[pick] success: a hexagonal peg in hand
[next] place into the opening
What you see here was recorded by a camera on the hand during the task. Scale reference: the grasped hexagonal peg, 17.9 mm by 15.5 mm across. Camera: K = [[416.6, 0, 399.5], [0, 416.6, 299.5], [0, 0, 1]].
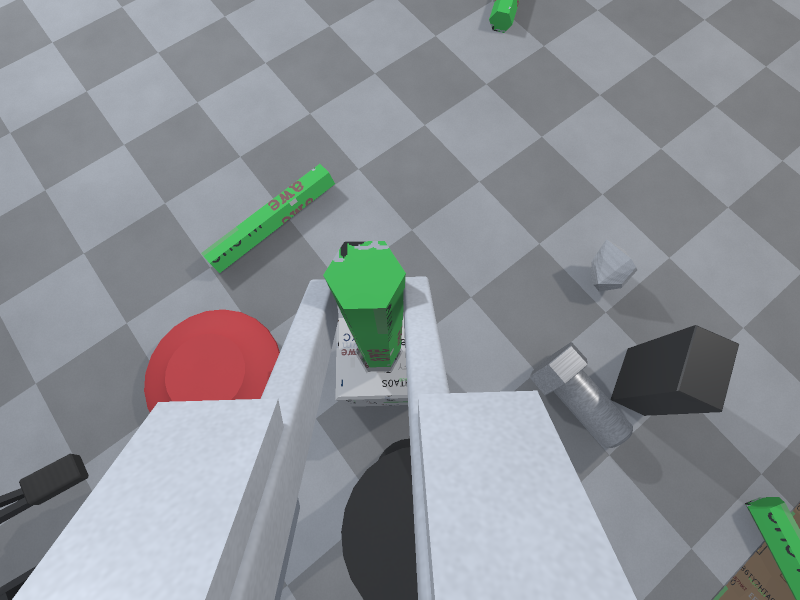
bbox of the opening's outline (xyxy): [357, 332, 399, 371]
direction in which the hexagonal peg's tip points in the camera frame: [-0.01, 0.29, 0.96]
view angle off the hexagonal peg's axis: 10°
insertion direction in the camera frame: [0.00, 0.29, 0.96]
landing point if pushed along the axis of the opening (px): (380, 351)
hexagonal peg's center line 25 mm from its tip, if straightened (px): (376, 336)
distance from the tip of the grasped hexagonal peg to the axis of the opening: 0.8 mm
